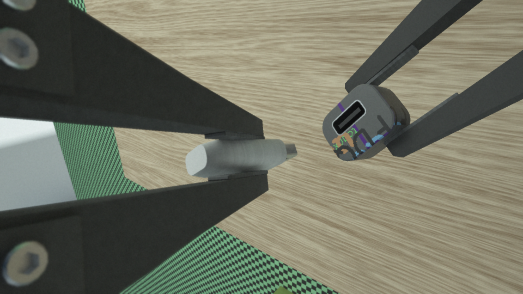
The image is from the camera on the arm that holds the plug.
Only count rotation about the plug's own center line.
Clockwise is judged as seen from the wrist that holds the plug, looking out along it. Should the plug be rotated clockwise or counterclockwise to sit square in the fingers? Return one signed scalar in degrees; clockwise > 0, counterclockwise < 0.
+15.1
